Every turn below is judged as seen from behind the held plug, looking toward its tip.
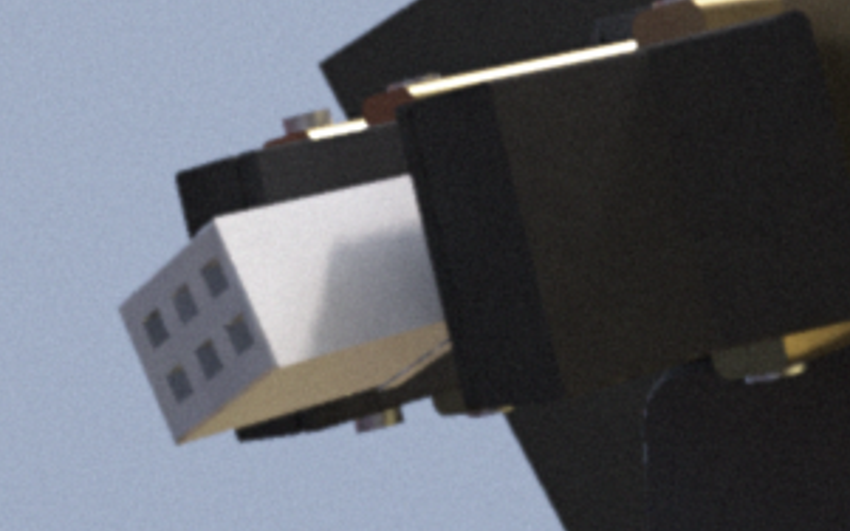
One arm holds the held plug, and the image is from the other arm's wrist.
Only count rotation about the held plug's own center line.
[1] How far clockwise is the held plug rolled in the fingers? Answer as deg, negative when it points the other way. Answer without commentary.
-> 17
